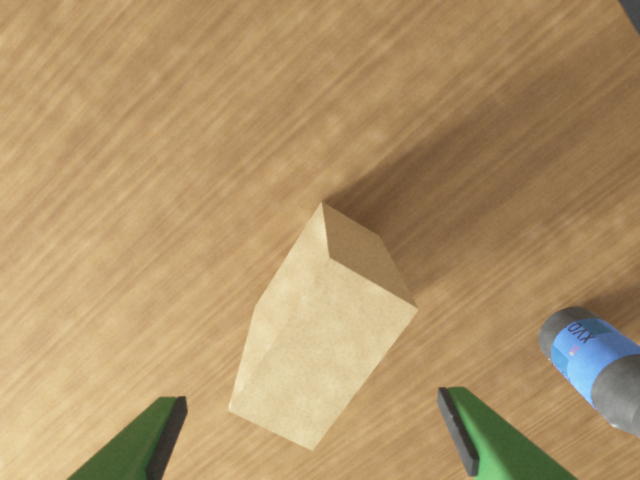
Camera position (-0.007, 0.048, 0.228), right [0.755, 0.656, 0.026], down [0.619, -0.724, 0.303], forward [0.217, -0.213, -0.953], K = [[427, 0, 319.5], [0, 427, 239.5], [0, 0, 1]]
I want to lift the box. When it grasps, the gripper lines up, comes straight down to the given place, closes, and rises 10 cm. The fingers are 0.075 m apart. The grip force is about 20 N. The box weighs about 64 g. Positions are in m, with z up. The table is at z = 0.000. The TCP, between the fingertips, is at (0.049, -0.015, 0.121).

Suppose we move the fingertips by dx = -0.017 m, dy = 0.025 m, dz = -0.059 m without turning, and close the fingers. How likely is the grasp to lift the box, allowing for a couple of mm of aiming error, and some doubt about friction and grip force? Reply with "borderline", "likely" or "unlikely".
unlikely
